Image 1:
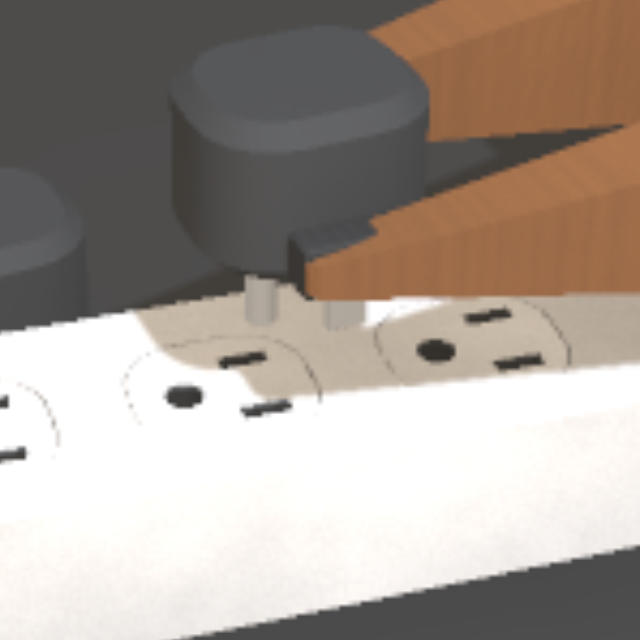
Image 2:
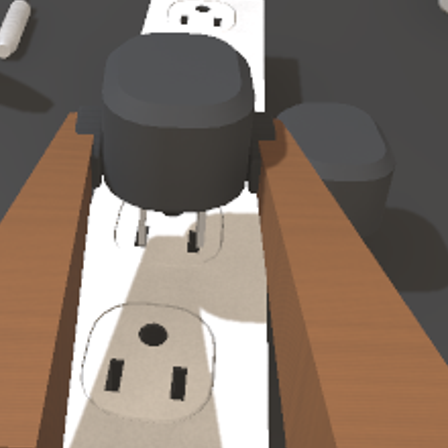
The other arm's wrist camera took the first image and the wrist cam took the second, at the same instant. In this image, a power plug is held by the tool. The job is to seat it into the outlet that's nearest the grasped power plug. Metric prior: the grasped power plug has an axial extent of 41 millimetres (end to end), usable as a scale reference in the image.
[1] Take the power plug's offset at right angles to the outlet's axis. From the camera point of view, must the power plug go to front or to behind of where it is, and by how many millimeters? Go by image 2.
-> To behind, 12 mm

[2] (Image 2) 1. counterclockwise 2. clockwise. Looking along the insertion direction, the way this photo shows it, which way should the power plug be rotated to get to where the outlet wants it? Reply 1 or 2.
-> 2

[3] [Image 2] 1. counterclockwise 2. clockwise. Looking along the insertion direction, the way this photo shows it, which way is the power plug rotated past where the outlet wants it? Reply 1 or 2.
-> 1
